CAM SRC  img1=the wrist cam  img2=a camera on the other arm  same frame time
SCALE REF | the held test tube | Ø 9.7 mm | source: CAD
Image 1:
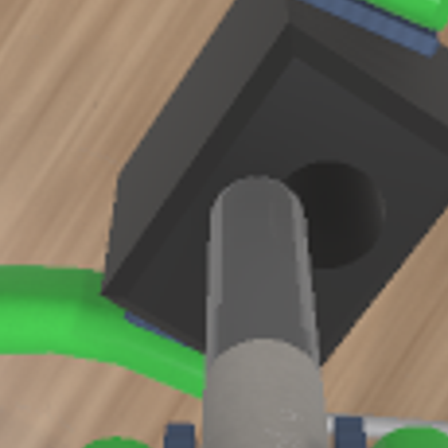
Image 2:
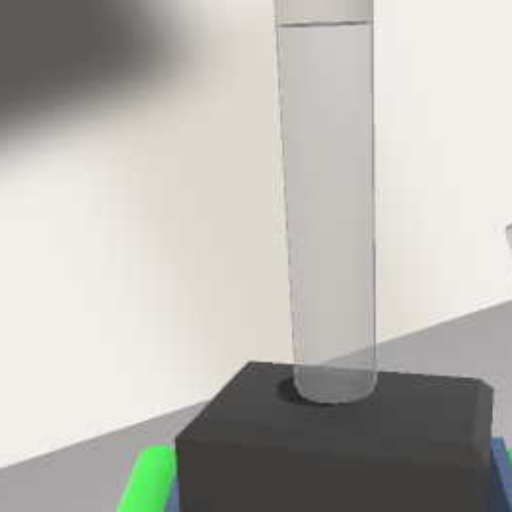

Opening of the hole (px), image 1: (326, 216)
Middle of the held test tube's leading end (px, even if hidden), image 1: (257, 218)
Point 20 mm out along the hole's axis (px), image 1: (337, 303)
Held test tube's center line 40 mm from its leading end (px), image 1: (263, 399)
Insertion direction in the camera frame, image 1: [-0.01, -0.52, 0.85]
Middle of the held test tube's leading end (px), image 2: (335, 389)
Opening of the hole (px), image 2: (321, 388)
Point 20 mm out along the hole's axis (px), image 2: (321, 231)
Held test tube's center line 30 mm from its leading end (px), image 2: (327, 120)
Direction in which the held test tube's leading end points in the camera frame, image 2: [0.03, 0.90, 0.43]
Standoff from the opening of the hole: 2.7 mm
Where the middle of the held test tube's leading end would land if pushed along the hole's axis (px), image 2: (335, 409)
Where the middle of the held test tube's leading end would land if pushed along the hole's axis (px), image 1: (256, 207)
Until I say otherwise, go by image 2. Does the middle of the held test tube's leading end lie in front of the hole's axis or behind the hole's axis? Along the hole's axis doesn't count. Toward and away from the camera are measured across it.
In front
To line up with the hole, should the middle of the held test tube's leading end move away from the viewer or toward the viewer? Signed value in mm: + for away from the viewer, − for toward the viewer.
7.1
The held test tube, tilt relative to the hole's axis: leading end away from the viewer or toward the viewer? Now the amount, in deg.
Away, 1°
